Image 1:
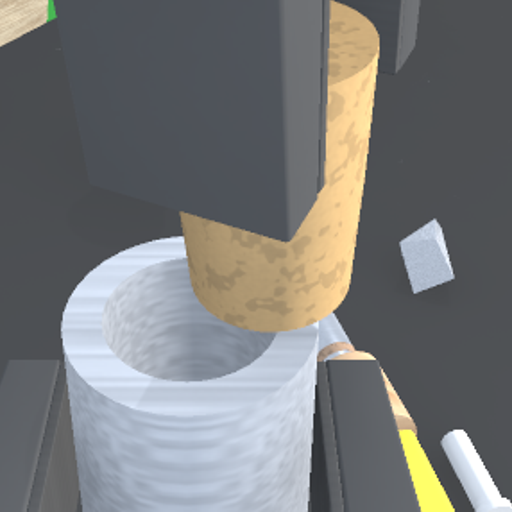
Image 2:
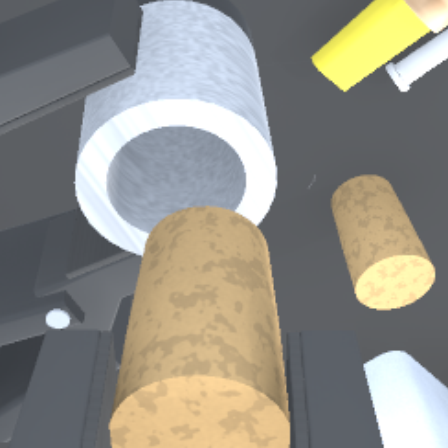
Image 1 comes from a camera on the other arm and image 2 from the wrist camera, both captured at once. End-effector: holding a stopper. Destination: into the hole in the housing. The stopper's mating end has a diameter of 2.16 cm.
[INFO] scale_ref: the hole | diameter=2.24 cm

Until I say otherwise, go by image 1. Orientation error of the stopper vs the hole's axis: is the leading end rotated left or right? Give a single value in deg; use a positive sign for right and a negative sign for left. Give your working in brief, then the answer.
Leading end at (269, 271)
10 mm back along its center line: (269, 207)
If it were straight, that would be at (271, 204)
The difference has a component of 2.6 px left
At about 8.54 px/mm, that's 2.6 / 8.54 = 0.3 mm
Its tail end leans asin(0.3 / 10) = 2° that way, so its leading end points right
=> +2

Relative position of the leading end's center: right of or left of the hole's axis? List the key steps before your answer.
Leading end at (269, 271), hole at (190, 313)
Gap along the axis ≈ 6.8 mm
Pushed straight in, it lands at (268, 314)
Its miss has a component of 77.9 px right
Scale that way ≈ 7.92 px/mm
Offset = 77.9 / 7.92 = 9.8 mm
=> right

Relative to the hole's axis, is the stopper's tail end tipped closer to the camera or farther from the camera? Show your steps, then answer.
If it were straight, the stopper would be seen about 51° from end-on
It's seen about 47° from end-on
Its tail end leans 51 - 47 = 4° closer to the camera, so its leading end points farther from the camera
=> closer

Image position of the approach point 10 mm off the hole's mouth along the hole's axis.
(189, 250)

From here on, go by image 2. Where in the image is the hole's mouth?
(176, 183)

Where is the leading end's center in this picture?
(206, 254)

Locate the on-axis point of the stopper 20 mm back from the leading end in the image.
(202, 358)

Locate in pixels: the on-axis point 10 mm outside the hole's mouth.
(177, 226)

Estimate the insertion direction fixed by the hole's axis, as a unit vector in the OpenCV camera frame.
[-0.05, -0.46, 0.89]

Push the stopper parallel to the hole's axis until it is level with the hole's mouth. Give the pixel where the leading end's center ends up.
(204, 225)
